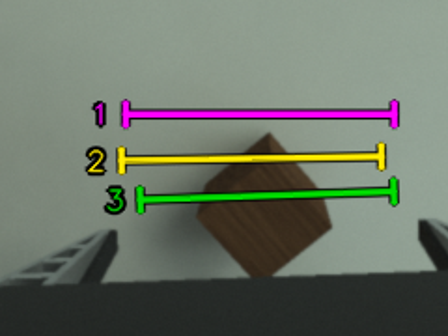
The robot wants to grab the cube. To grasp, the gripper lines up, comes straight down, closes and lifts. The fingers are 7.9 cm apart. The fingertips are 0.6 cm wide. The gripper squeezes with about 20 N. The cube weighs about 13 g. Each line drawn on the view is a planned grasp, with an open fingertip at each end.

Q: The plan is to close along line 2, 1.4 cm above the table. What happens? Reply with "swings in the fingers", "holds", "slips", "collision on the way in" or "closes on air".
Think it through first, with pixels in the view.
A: Open fingertips: (121, 160) and (381, 156)
Way in: clear.
The fingers overlap it by 1.4 cm from their tips.
They meet a corner or a slope.
That's too steep for friction to hold.
Answer: slips
